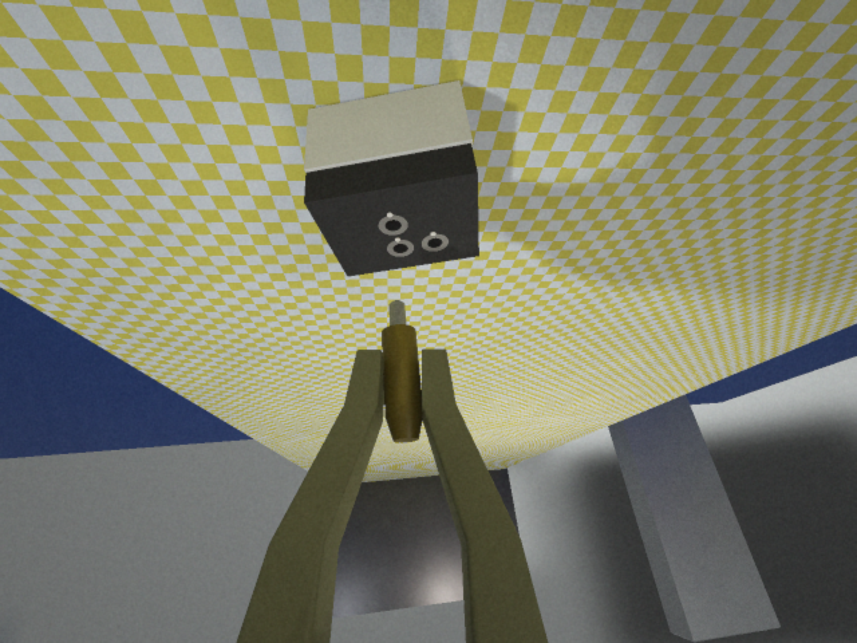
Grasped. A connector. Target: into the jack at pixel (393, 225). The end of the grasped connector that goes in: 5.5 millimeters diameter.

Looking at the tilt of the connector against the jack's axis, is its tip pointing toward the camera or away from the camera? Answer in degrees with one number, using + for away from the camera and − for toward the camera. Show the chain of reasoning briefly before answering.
Tip at (396,302)
30 mm back along its center line: (402,387)
If it were straight, that would be at (402,387)
The difference has a component of 0.0 px toward the camera
At about 0.97 px/mm, that's 0.0 / 0.97 = 0.0 mm
Its rear end leans asin(0.0 / 30) = 0° that way
So: 0

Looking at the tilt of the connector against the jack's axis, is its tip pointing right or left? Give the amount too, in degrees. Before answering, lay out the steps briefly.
Tip at (396,302)
30 mm back along its center line: (402,387)
If it were straight, that would be at (402,387)
The difference has a component of 0.0 px right
At about 3.28 px/mm, that's 0.0 / 3.28 = 0.0 mm
Its rear end leans asin(0.0 / 30) = 0° that way
So: 0°

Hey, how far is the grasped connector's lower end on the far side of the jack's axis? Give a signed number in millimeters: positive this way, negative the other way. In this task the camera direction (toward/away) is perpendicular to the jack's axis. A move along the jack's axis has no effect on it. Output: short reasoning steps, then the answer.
Tip at (396,302), jack at (393,225)
Gap along the axis ≈ 26.6 mm
Pushed straight in, it lands at (392,241)
Its miss has a component of 15.5 px away from the camera
Scale that way ≈ 1.82 px/mm
Offset = 15.5 / 1.82 = 8.5 mm
So: 8.5
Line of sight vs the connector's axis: 60°
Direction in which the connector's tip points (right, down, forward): [-0.10, -0.89, 0.45]
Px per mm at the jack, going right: 2.8
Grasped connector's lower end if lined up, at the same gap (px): (397,289)
